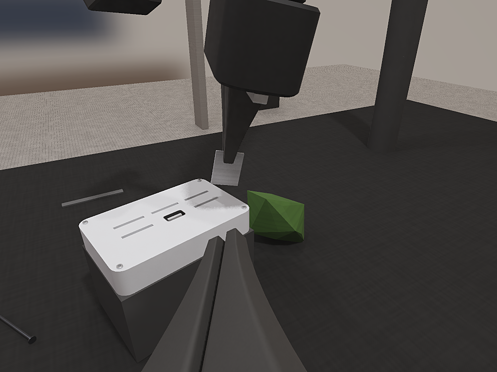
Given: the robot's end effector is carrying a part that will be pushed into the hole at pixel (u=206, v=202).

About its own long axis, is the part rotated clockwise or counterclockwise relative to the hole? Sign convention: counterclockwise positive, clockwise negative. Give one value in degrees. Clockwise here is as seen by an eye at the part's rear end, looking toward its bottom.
-31

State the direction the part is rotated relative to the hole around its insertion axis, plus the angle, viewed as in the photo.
clockwise, 31°

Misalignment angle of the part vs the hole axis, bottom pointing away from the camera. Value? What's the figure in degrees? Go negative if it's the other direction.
2

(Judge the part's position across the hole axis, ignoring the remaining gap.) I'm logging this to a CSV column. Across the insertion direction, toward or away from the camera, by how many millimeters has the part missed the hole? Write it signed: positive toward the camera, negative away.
-11.6

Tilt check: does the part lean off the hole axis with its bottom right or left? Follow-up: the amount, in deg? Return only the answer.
11° left

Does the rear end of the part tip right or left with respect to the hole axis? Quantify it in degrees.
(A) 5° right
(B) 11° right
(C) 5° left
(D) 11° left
B
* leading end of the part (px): [224, 184]
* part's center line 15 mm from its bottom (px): [226, 169]
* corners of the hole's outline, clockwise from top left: [193, 206], [216, 196], [218, 197], [195, 207]
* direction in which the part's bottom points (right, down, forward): [-0.19, 0.85, 0.48]
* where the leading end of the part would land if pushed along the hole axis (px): [224, 194]
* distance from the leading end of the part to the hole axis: 20.0 mm
